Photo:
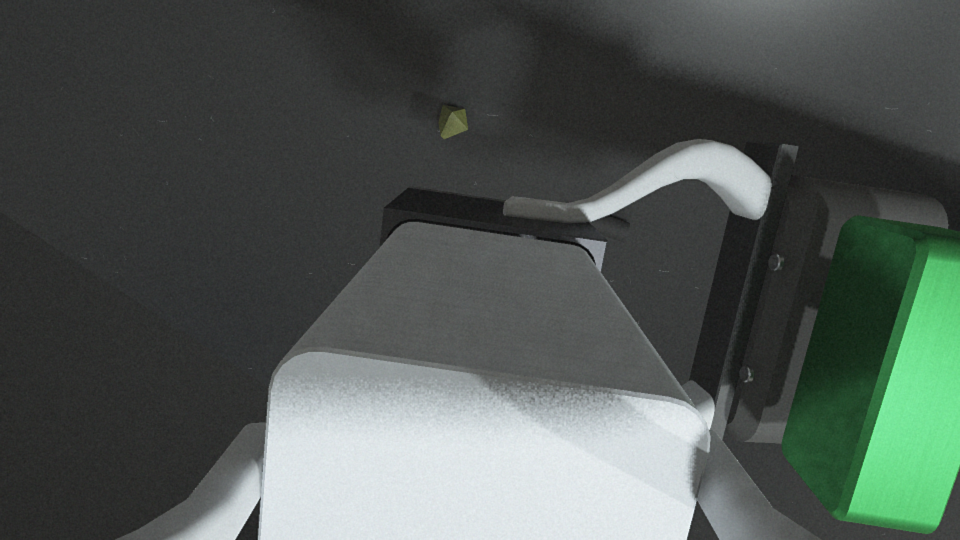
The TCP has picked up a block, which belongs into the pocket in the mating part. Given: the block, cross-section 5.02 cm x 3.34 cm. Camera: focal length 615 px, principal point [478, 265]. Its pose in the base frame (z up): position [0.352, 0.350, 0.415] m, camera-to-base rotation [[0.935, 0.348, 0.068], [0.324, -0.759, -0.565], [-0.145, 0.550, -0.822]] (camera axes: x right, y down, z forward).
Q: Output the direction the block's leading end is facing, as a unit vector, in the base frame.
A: [0.01, -0.37, -0.93]
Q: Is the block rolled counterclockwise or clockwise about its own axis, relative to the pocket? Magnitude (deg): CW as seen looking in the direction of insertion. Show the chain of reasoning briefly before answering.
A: Across its leading end, its midline runs from [387, 283] to [581, 312]
Matched to the pocket, that would run from [387, 283] to [581, 312]
So it's rolled about 0°
Answer: 0°
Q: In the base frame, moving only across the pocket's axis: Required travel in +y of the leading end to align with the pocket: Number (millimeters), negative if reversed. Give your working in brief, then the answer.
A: Move right ≈ 0.0 mm, along [0.94, 0.32, -0.13]
Move away from the camera ≈ 0.6 mm, along [0.35, -0.87, 0.35]
y: 0.0 × 0.32 + 0.6 × -0.87 = -0.5 mm
Answer: -0.5
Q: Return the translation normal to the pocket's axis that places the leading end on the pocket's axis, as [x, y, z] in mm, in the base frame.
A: [0.2, -0.6, 0.2]
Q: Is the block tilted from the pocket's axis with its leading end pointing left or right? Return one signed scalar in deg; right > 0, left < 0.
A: 1
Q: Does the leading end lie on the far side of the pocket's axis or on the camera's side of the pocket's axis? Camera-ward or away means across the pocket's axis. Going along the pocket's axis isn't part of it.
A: Camera's side
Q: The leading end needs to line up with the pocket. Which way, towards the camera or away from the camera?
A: Away
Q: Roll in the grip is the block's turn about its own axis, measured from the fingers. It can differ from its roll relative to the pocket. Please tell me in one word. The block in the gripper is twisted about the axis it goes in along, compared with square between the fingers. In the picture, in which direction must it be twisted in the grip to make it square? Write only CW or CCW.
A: CCW
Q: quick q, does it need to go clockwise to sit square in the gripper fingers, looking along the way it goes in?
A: no
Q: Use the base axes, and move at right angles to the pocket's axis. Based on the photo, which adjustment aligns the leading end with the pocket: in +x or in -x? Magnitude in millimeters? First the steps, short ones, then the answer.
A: Move right ≈ 0.0 mm, along [0.94, 0.32, -0.13]
Move away from the camera ≈ 0.6 mm, along [0.35, -0.87, 0.35]
x: 0.0 × 0.94 + 0.6 × 0.35 = 0.2 mm
Answer: 0.2 mm +x
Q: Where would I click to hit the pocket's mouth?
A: [484, 299]
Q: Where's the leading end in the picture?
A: [484, 298]
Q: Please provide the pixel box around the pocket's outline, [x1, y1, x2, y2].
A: [373, 214, 601, 380]
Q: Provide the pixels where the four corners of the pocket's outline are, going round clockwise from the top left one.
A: [388, 214], [601, 245], [574, 380], [373, 351]
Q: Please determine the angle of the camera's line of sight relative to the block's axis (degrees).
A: 16
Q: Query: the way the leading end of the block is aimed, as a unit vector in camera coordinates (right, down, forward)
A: [0.02, -0.23, 0.97]
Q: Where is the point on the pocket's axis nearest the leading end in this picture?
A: [484, 300]
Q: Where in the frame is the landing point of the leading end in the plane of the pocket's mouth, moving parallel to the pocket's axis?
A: [484, 297]
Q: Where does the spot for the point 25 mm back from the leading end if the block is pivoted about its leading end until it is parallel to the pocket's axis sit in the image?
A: [484, 330]
